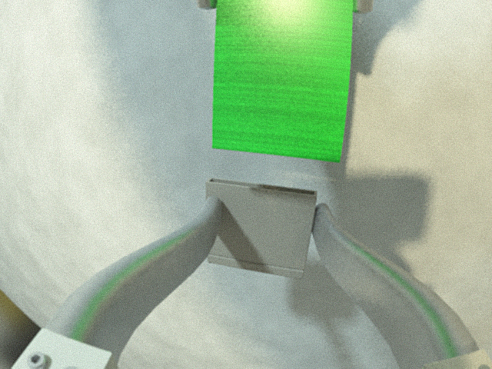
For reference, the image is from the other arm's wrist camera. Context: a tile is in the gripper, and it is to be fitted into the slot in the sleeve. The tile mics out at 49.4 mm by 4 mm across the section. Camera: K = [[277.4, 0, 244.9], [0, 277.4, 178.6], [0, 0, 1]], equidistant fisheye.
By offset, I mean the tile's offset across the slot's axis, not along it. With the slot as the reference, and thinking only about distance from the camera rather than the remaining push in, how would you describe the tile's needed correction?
Further from the camera
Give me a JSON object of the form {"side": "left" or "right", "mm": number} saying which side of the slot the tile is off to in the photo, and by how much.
{"side": "right", "mm": 4.9}
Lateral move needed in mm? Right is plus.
-4.9 mm
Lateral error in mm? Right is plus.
4.9 mm
